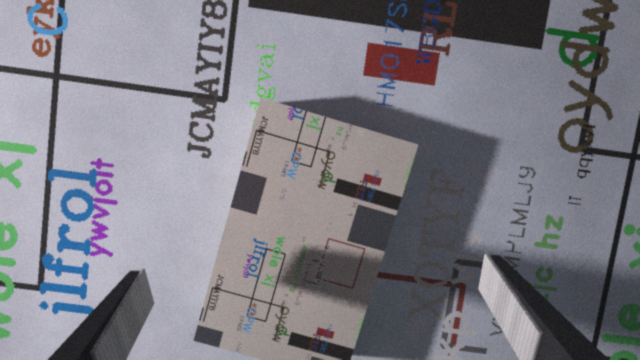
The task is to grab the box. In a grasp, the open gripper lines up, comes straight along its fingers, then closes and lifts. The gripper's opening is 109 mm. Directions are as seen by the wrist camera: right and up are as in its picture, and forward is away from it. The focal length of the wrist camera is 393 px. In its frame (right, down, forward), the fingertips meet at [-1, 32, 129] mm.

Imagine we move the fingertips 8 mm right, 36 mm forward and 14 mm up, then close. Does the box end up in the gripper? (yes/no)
yes

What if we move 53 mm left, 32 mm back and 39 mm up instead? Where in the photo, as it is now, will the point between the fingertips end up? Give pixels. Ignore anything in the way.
[100, 152]

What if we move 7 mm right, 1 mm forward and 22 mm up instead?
[337, 210]

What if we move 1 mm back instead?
[316, 279]

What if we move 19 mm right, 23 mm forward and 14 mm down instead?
[365, 299]
